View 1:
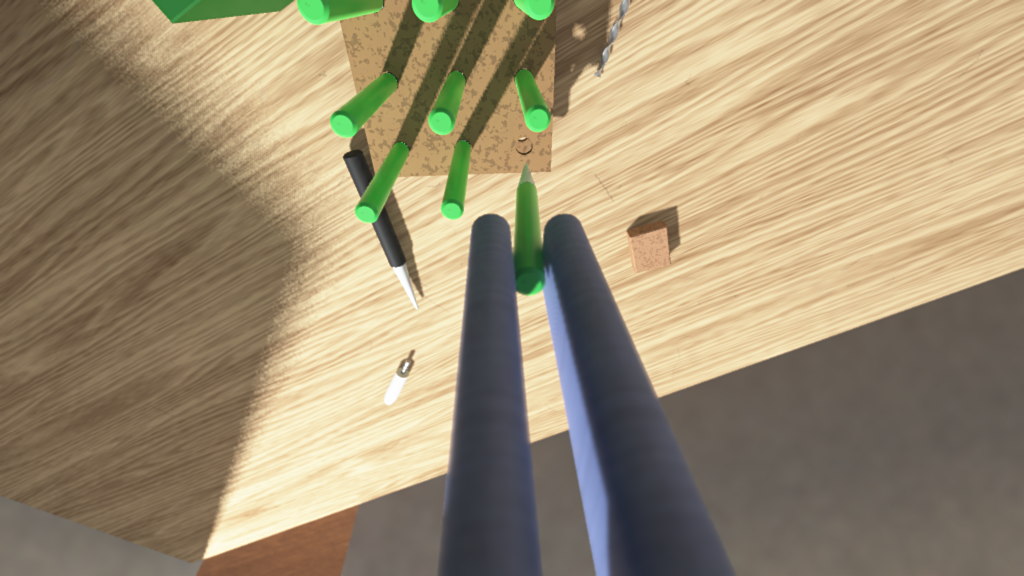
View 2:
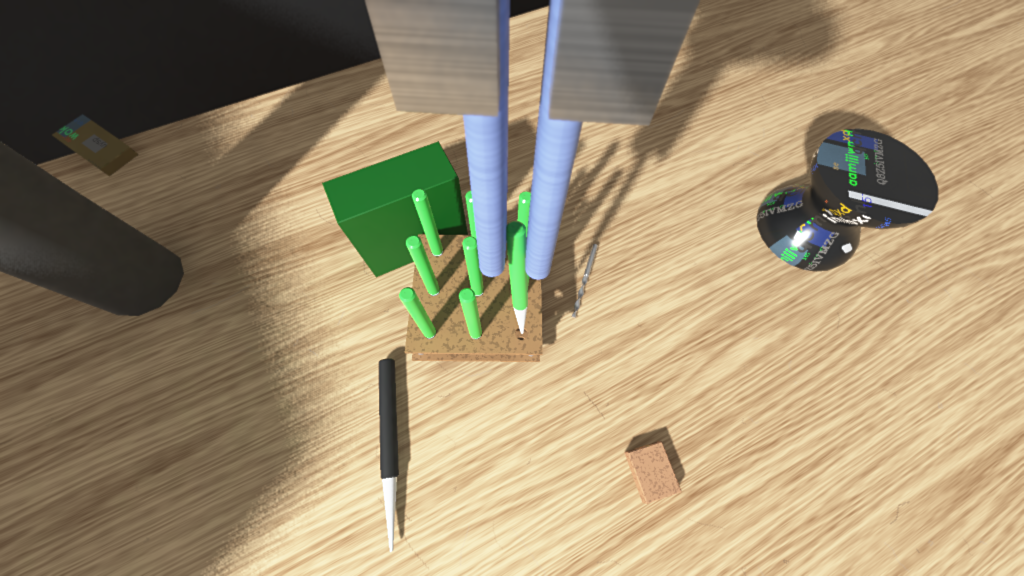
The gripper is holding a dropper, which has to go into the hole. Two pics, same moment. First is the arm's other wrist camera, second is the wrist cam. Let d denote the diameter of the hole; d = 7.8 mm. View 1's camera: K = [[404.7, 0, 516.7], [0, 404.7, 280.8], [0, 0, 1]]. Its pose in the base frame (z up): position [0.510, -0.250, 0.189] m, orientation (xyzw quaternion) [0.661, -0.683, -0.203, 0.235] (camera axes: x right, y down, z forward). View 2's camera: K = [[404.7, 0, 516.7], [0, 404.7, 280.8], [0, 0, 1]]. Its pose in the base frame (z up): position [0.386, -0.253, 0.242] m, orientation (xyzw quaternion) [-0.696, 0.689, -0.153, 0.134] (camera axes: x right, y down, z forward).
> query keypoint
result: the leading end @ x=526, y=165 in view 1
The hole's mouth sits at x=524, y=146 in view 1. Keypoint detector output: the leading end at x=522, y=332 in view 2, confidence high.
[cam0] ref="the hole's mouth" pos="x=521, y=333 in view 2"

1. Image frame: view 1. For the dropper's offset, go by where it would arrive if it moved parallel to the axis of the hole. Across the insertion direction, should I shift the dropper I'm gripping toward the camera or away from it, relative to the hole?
I should shift it toward the camera.
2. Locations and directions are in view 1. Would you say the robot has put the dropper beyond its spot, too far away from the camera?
Yes
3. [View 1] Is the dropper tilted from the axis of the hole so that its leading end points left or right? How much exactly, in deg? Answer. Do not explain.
right, 3 degrees
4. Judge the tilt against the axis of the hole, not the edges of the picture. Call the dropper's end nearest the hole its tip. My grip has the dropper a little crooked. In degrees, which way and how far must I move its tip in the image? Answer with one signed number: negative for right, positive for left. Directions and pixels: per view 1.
3°
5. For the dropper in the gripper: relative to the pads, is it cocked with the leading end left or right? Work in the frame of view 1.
right
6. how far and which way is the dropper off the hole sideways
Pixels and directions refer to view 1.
1 mm left
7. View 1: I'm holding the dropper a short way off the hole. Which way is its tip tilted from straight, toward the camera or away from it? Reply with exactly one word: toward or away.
away
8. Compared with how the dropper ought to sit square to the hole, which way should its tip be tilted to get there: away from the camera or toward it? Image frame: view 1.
Toward it
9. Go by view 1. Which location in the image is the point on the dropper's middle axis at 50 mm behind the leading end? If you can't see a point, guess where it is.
x=527, y=206
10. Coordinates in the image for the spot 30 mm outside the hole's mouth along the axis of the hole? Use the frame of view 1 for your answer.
x=529, y=171
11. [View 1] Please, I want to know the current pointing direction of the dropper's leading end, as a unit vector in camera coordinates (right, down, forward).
[0.01, -0.51, 0.86]
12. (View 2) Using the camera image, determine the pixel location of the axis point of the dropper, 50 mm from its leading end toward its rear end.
x=519, y=290
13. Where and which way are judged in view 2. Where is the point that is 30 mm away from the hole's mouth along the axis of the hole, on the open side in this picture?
x=523, y=317
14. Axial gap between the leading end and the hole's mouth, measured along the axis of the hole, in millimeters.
14 mm
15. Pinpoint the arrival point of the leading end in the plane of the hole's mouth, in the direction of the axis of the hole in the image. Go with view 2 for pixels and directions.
x=521, y=339
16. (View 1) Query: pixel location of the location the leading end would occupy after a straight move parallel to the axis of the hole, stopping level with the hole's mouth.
x=523, y=153
